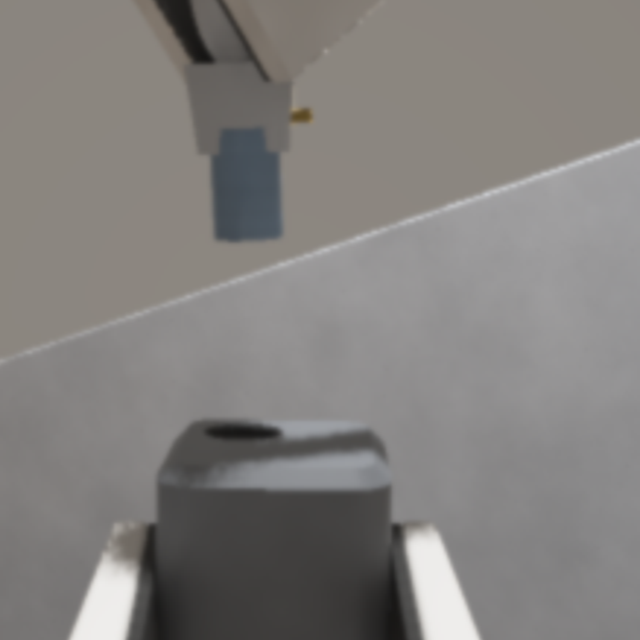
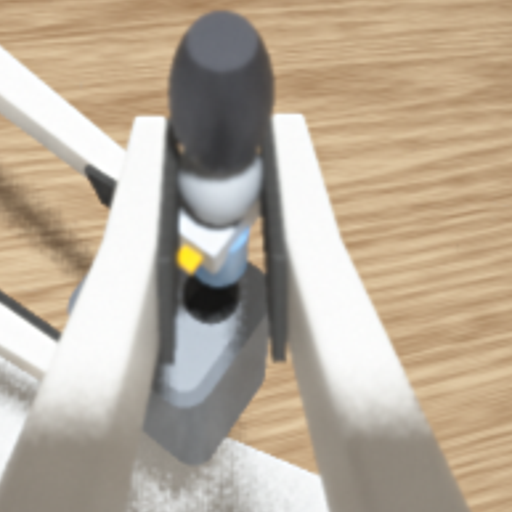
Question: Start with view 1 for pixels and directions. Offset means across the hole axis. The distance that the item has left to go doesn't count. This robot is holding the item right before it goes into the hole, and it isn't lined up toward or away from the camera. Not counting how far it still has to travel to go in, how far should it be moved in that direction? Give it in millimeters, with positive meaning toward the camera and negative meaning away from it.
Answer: +2.2 mm
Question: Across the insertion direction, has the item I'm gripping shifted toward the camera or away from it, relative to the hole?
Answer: It has shifted away from the camera.
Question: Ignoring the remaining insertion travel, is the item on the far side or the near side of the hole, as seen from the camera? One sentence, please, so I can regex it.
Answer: It is on the far side.
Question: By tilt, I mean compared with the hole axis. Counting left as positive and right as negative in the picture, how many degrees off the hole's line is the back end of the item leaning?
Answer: 3°
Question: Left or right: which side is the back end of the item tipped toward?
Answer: Left
